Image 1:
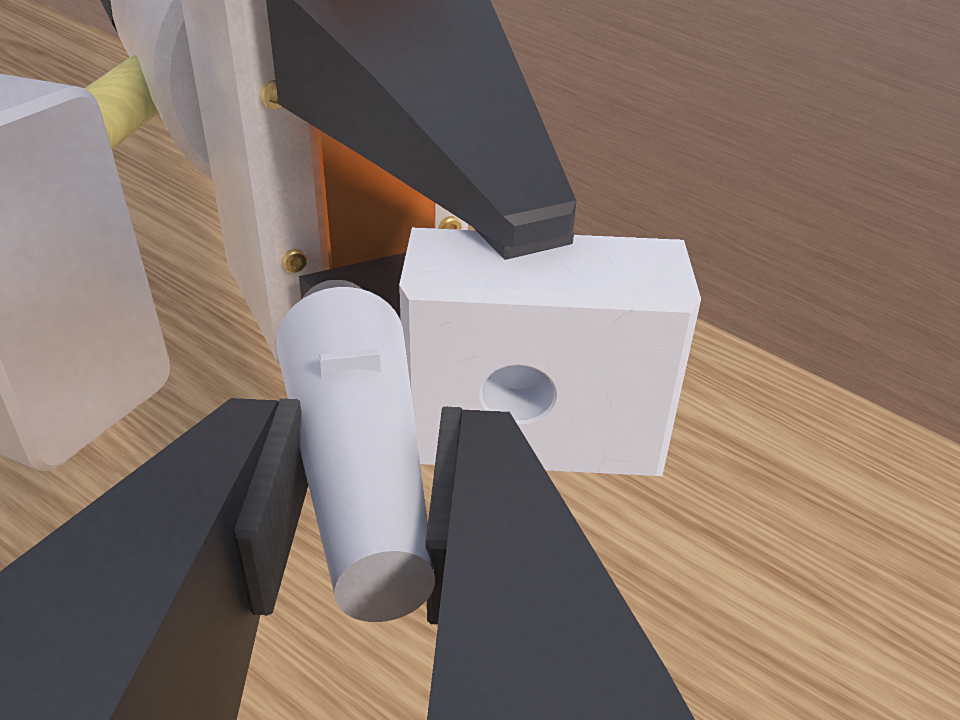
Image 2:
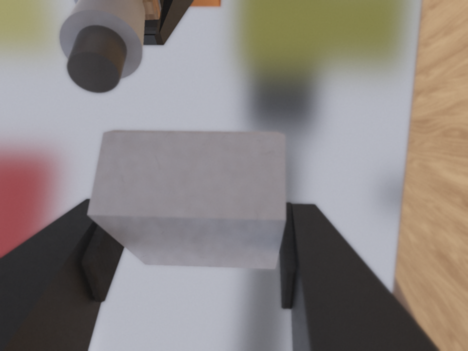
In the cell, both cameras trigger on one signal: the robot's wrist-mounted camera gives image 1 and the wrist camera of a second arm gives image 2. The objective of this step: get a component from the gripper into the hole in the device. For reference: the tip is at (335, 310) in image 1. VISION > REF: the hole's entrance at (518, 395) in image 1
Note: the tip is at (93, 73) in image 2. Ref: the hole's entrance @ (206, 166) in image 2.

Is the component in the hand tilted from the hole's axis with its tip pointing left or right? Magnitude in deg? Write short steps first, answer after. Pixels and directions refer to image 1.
Tip at (335, 310)
30 mm back along its center line: (365, 477)
If it were straight, that would be at (275, 497)
The difference has a component of 86.7 px right
At about 11.27 px/mm, that's 86.7 / 11.27 = 7.7 mm
Its tail end leans asin(7.7 / 30) = 15° that way, so its tip points left
Answer: left, 15°

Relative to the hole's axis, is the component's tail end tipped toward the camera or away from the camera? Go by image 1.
toward

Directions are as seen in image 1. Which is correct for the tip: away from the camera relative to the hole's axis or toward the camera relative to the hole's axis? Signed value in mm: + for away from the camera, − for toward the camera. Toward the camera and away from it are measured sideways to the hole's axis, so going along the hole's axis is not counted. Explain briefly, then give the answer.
Image 1: tip at (335, 310), hole at (518, 395)
Image 2: tip at (93, 73), hole at (206, 166)
Let g be the gap along the axis, d the offset away from image 1's camera, and s the offset to the right in image 1
s ≈ -24.1 mm
In image 1 it looks -9.6 mm out along the axis: 0.64 g + 0.76 d + 0.13 s = -9.6
In image 2 it looks 13.5 mm out along the axis: 0.91 g + 0.11 d - 0.4 s = 13.5
Solving: g = 5.9 mm, d = -13.5 mm
Answer: -13.5
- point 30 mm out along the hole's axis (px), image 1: (515, 575)
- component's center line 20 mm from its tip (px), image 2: (114, 9)
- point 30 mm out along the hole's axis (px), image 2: (215, 48)
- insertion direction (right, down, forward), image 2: [-0.04, 0.91, -0.40]
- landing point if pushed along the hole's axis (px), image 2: (86, 103)
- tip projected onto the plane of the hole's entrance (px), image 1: (343, 284)
